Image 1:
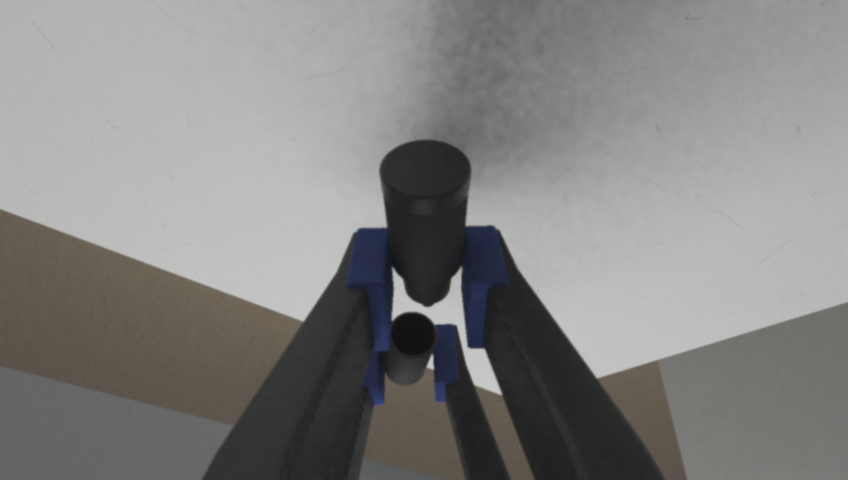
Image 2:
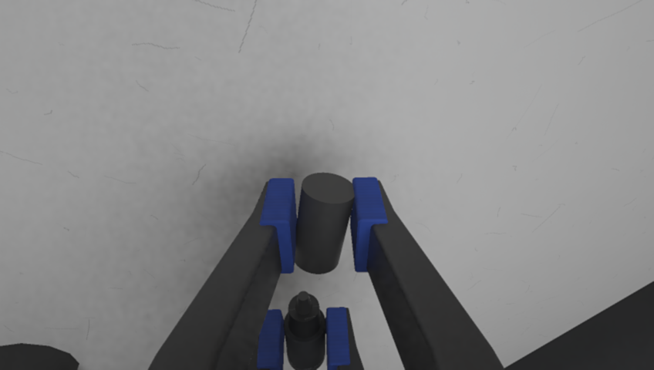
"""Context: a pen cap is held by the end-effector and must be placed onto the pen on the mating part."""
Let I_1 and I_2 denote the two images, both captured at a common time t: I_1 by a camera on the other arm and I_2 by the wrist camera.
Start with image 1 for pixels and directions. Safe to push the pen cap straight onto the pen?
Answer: No. Tilt the pen cap's back end 8.1 degrees to the right and 6.1 degrees nearer to the camera, pivoting on its leading end. Move the pen cap 5 mm to the right and 2 mm nearer to the camera. Then slide it straight on.
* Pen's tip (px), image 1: (427, 301)
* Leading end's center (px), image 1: (413, 333)
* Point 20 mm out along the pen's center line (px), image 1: (428, 333)
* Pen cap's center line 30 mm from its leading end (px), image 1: (405, 362)
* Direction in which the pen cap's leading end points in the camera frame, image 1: [0.13, -0.57, -0.81]
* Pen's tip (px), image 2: (303, 295)
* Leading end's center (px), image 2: (315, 256)
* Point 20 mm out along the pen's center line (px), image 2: (301, 265)
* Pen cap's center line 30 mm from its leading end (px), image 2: (328, 190)
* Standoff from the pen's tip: 23 mm
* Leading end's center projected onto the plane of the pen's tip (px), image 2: (316, 291)
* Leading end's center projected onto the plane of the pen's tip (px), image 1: (410, 297)
